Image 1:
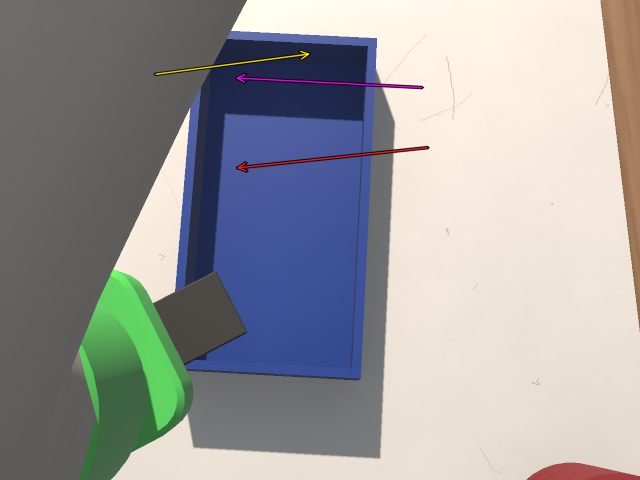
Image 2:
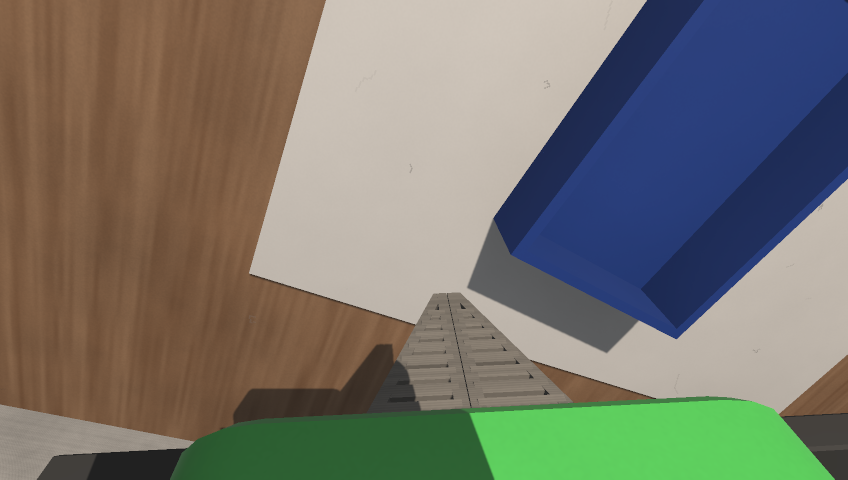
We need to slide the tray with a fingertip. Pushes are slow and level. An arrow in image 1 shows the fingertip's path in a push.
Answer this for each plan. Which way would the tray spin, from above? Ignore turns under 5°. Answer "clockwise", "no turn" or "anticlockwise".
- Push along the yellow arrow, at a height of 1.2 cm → clockwise
